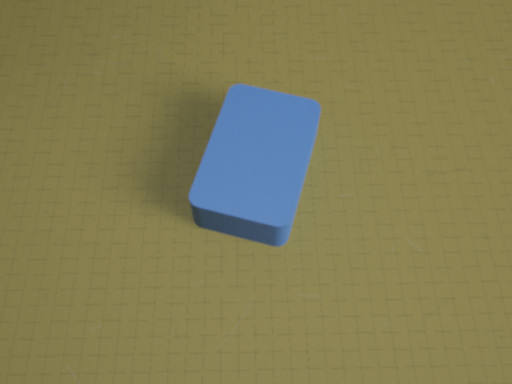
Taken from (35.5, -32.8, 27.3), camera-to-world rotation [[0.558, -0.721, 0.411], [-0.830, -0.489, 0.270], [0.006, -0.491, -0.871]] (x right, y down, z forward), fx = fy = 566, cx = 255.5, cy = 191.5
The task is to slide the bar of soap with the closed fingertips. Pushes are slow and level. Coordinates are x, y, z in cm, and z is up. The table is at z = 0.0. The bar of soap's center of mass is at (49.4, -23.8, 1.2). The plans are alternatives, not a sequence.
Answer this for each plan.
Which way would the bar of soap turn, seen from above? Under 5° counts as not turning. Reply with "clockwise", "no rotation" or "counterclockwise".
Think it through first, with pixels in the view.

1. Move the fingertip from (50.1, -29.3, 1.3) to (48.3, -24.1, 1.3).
Center of mass: (257, 162)
Path: (353, 202) to (251, 178)
Looking along the push, its line passes 1.1 cm left of the center of mass.
Pushing on the left turns it clockwise.
Answer: clockwise

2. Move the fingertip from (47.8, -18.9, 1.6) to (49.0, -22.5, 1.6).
Center of mass: (257, 162)
Path: (167, 138) to (233, 153)
The line of the push goes through the center of mass.
That leaves almost no lever to turn it.
Answer: no rotation

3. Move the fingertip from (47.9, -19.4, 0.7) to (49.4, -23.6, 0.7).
Center of mass: (257, 162)
Path: (177, 149) to (254, 166)
The line of the push goes through the center of mass.
That leaves almost no lever to turn it.
Answer: no rotation

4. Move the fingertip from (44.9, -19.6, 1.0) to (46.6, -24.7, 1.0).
Center of mass: (257, 162)
Path: (145, 185) to (242, 209)
Looking along the push, its line passes 2.9 cm right of the center of mass.
Pushing on the right turns it counterclockwise.
Answer: counterclockwise

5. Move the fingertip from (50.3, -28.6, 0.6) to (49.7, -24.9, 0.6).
Center of mass: (257, 162)
Path: (340, 199) to (277, 174)
Looking along the push, its line passes 0.1 cm right of the center of mass.
That leaves almost no lever to turn it.
Answer: no rotation

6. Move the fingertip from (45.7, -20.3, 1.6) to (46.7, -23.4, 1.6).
Center of mass: (257, 162)
Path: (163, 176) to (221, 191)
Looking along the push, its line passes 2.5 cm right of the center of mass.
Pushing on the right turns it counterclockwise.
Answer: counterclockwise
